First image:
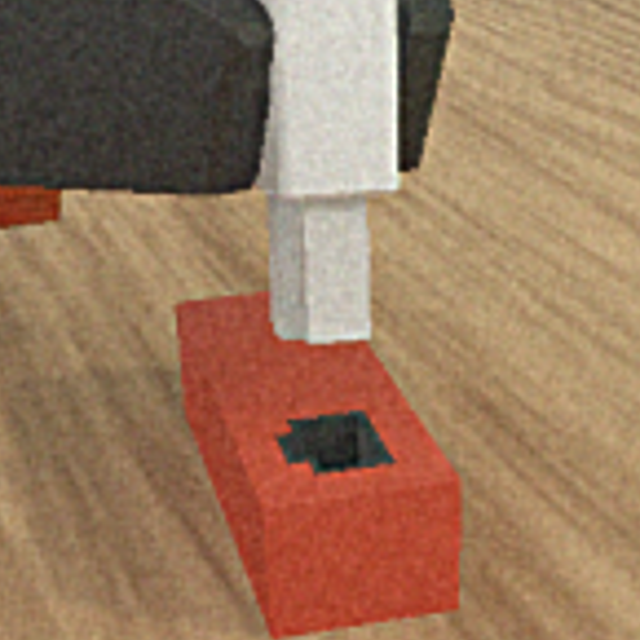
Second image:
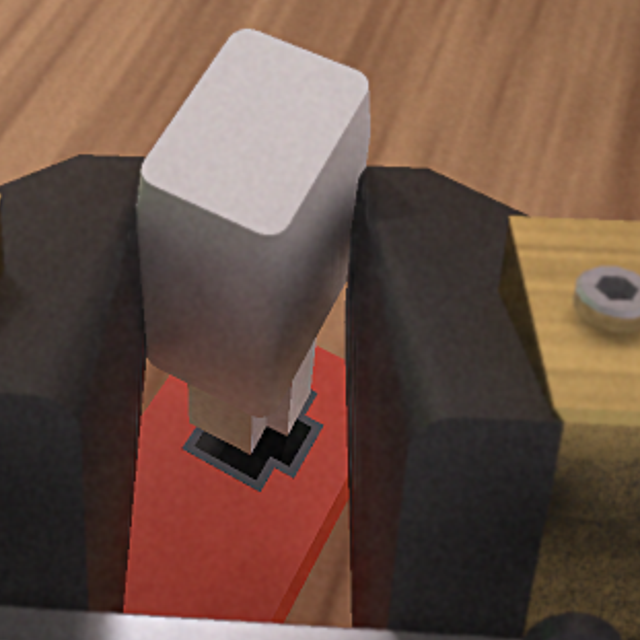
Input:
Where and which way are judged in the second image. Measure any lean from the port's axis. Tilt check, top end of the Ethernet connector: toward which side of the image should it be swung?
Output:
Right
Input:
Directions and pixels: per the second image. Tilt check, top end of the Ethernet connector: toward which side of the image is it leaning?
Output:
Left
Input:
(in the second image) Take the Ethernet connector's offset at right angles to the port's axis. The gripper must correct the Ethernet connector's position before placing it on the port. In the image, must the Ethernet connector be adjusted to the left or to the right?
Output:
To the right
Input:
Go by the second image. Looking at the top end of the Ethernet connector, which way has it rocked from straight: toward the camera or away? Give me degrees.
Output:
Toward the camera, 10°
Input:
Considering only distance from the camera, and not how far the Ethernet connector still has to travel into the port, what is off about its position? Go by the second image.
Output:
It is too close to the camera
